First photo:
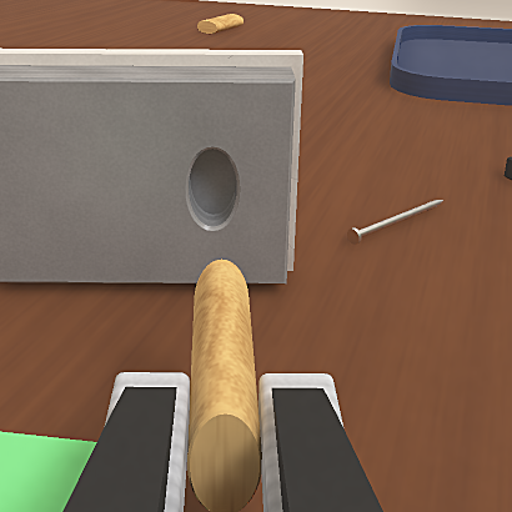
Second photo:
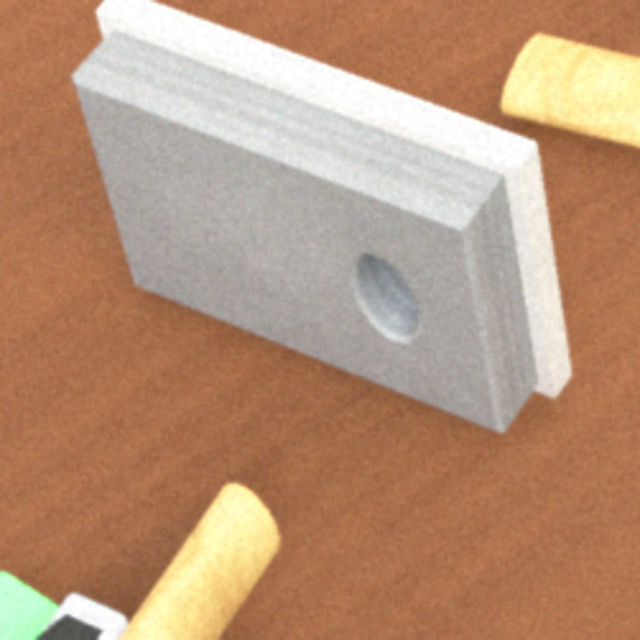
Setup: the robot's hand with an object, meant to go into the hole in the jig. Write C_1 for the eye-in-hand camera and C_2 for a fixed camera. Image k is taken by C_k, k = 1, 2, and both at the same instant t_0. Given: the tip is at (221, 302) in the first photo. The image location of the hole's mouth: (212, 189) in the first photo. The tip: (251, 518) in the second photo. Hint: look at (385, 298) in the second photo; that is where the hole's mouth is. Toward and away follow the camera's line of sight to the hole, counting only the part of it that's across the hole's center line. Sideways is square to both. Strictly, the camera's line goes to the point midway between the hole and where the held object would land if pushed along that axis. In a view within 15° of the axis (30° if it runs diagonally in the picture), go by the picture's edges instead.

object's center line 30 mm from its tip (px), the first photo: (224, 437)
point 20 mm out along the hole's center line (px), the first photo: (210, 230)
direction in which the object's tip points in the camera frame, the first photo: [-0.02, -0.39, 0.92]
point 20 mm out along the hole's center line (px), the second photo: (315, 393)
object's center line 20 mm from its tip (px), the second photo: (177, 627)
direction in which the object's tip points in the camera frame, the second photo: [0.42, -0.66, 0.62]
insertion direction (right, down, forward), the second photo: [0.44, -0.63, 0.64]
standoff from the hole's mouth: 41.7 mm
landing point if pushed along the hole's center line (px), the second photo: (400, 315)
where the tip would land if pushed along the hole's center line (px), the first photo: (222, 201)

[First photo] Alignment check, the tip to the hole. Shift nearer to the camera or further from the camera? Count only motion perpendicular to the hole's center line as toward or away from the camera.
nearer

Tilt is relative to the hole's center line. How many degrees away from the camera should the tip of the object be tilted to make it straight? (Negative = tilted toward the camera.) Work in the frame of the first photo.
2°

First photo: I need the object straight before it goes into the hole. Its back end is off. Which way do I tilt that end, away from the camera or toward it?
Toward the camera.

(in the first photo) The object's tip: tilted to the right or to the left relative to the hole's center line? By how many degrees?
left, 1°

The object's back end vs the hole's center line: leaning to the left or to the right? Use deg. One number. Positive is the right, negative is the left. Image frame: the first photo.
1

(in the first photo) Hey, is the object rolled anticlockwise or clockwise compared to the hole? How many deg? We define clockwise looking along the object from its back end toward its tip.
0°

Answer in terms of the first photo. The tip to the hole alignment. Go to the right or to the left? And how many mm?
left, 2.5 mm

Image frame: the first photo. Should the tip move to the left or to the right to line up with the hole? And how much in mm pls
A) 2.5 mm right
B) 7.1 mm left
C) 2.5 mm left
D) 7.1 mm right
C

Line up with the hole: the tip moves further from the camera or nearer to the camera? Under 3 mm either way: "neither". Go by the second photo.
neither

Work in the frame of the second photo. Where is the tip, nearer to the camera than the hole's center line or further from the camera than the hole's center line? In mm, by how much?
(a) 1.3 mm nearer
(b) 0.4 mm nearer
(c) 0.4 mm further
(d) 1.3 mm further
d
